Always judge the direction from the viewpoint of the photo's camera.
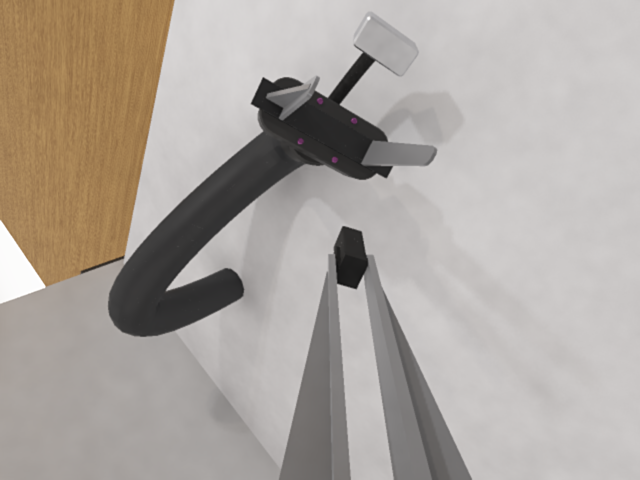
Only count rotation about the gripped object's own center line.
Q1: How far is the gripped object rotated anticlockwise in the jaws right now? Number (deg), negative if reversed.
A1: -17.7

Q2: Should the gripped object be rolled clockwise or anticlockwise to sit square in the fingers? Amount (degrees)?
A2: 17.7° anticlockwise
